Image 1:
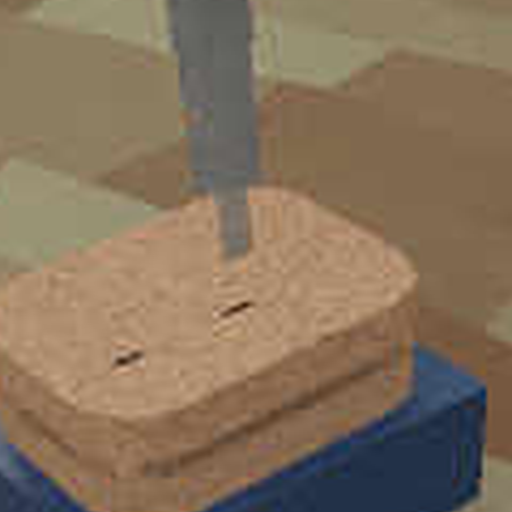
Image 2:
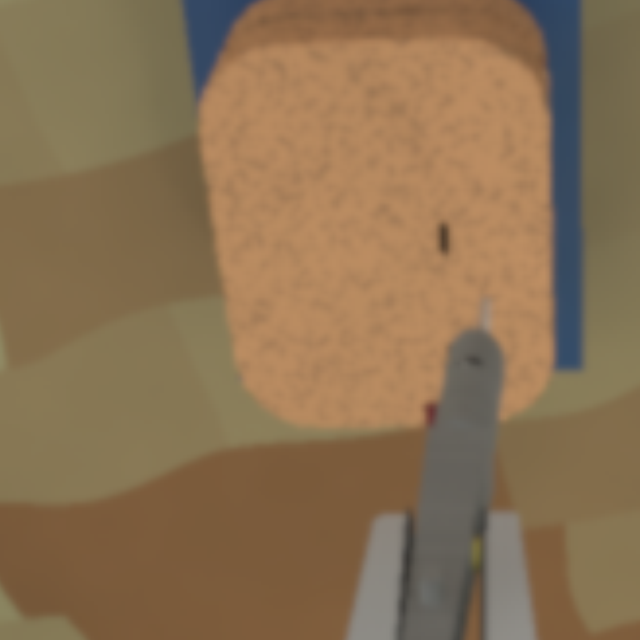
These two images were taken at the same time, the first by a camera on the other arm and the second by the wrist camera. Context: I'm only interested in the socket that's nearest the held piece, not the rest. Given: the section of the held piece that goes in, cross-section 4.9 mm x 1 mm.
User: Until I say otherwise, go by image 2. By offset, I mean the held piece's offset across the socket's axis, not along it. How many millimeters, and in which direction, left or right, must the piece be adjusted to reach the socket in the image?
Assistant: 5.7 mm, left
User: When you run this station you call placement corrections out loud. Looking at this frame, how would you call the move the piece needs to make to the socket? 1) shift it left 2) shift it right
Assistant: 1
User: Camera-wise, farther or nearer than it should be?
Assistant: Farther
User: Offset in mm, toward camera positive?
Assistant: -2.9 mm
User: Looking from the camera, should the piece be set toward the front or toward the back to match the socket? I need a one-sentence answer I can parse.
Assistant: It should be set toward the front.
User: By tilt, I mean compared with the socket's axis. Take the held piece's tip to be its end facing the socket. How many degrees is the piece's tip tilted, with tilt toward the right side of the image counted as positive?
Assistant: 5°
